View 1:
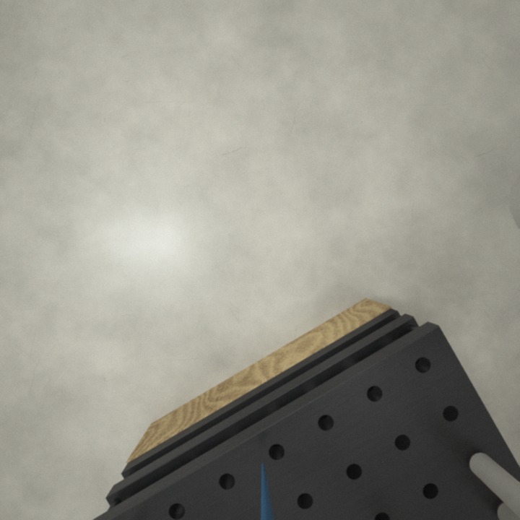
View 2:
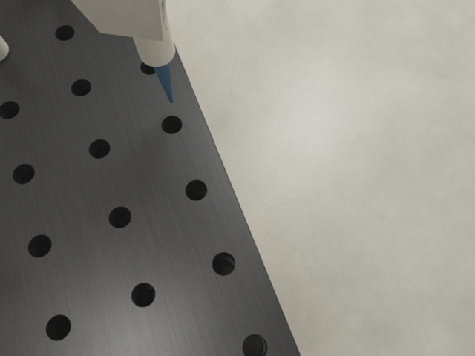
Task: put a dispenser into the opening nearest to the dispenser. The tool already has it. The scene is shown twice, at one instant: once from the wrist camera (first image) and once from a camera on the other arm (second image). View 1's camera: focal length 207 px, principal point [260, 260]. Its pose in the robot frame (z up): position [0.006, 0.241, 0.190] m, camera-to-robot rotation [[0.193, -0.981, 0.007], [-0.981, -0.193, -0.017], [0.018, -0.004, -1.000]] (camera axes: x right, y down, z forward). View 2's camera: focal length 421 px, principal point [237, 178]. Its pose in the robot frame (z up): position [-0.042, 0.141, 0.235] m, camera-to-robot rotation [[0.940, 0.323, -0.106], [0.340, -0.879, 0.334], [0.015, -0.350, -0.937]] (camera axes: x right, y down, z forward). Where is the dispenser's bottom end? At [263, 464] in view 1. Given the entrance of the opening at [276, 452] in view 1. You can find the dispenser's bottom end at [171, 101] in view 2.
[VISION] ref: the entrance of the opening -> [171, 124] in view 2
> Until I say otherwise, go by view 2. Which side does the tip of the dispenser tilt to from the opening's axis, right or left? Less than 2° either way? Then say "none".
none
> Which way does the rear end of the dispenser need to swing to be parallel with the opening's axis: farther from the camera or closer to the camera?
farther
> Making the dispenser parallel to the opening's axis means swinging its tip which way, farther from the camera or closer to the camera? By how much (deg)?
2° closer
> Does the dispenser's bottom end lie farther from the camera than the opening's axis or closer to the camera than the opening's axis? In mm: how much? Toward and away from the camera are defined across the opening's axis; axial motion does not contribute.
7.2 mm farther
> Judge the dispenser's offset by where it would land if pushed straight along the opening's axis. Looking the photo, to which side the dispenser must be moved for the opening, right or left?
Left
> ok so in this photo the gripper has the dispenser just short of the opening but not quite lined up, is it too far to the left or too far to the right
too far to the right
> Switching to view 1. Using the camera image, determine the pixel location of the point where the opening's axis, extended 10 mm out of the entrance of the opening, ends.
[278, 470]
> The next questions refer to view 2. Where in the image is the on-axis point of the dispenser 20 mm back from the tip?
[163, 75]
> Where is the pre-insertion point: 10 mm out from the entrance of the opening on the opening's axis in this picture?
[168, 113]
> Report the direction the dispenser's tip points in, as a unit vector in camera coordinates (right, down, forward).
[-0.01, 0.31, 0.95]
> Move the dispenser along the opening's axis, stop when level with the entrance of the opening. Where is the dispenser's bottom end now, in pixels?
[173, 109]
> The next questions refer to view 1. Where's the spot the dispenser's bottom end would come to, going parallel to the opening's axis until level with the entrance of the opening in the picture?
[262, 453]
